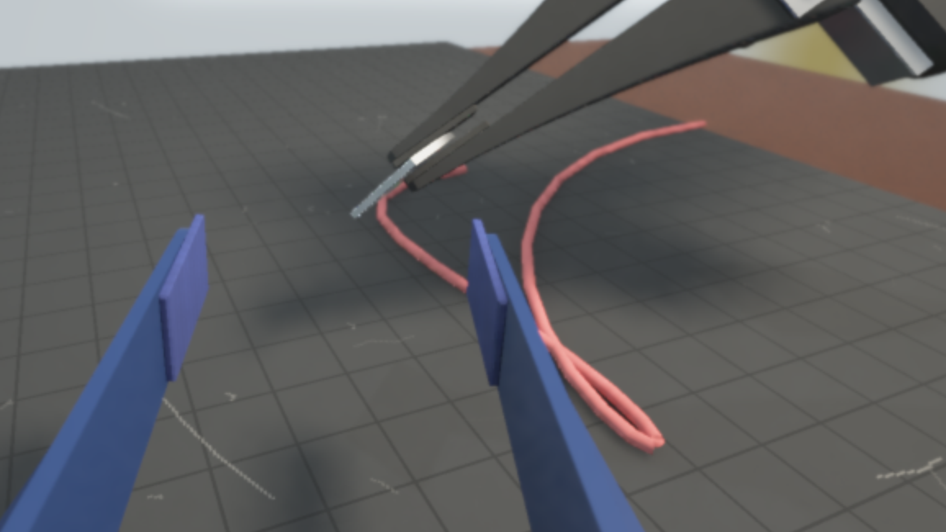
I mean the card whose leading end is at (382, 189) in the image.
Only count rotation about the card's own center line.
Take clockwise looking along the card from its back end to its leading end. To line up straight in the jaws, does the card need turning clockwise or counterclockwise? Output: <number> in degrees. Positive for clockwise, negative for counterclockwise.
-5
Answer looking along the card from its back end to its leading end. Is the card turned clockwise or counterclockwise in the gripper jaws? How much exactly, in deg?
Clockwise, 5 degrees
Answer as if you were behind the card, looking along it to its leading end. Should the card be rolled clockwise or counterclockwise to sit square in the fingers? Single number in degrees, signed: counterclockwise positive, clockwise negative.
5
